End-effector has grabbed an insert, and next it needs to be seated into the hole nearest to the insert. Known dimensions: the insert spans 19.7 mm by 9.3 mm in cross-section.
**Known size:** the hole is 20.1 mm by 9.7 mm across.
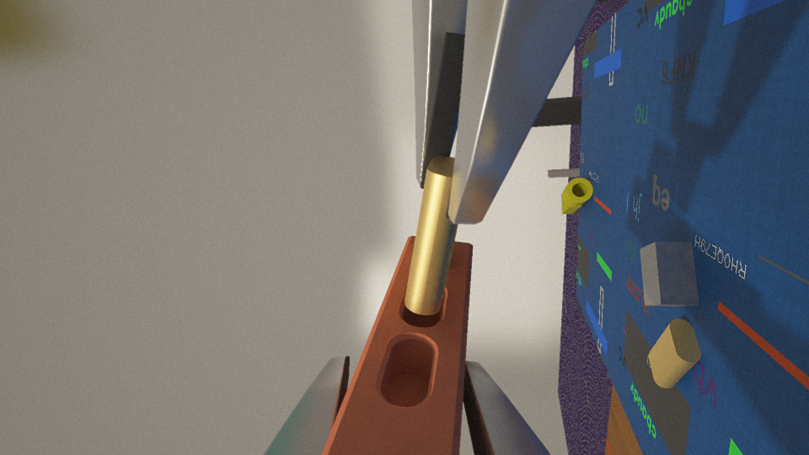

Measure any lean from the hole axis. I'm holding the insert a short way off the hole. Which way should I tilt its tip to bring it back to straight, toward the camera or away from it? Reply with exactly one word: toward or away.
away

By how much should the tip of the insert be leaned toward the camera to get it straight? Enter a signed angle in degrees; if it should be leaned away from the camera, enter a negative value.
-2°

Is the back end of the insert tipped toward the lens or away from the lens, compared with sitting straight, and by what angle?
Away from the lens, 2°

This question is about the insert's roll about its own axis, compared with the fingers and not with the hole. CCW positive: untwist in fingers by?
+25°

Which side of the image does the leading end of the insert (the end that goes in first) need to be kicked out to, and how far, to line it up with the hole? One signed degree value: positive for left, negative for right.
-5°

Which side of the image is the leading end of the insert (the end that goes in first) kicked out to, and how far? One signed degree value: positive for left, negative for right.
5°

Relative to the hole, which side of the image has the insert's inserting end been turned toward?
Left
